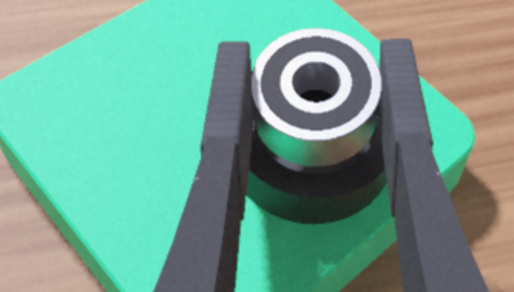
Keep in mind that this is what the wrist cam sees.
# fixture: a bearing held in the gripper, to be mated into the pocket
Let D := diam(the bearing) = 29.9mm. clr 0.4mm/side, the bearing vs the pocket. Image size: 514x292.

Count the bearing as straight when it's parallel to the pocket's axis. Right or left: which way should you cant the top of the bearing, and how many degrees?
Right, 3 degrees
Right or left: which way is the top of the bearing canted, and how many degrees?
Left, 3 degrees
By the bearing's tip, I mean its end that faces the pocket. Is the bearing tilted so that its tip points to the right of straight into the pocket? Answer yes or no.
yes
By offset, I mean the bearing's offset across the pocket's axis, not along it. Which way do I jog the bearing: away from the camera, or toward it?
away
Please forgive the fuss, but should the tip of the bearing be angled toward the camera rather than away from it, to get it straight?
Yes
